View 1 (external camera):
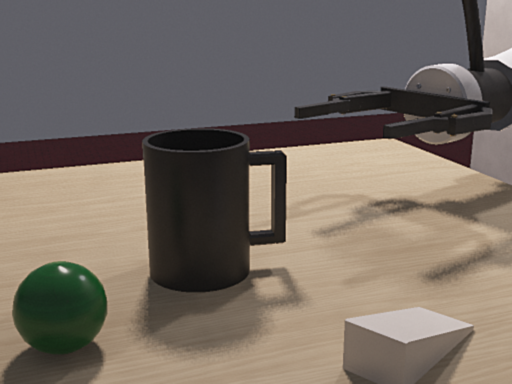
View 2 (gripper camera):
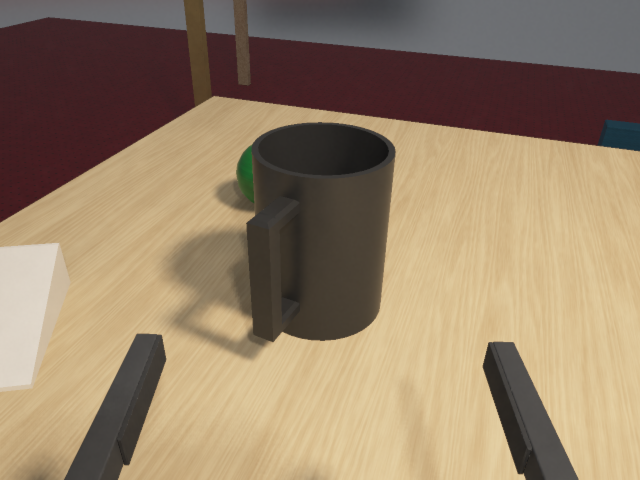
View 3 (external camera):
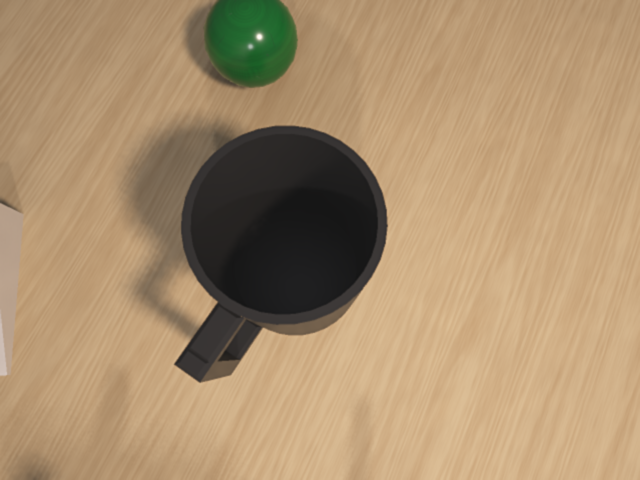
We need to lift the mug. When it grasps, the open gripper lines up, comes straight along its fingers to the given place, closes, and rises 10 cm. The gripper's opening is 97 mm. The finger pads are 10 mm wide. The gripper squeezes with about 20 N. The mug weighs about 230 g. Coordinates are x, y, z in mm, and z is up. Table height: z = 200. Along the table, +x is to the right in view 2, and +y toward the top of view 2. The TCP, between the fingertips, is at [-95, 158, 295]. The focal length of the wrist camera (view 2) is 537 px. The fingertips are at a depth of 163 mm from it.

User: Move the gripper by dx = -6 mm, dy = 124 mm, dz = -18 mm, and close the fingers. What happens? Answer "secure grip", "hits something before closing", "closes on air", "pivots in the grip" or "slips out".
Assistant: secure grip

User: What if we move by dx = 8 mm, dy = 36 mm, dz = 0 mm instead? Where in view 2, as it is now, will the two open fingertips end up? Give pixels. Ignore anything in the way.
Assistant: [211, 276] and [481, 282]

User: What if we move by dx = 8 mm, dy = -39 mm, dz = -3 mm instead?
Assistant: [161, 467] and [559, 476]

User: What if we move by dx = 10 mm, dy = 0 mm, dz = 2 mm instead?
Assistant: [196, 342] and [518, 349]

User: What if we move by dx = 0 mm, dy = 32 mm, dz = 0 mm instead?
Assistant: [186, 282] and [461, 289]
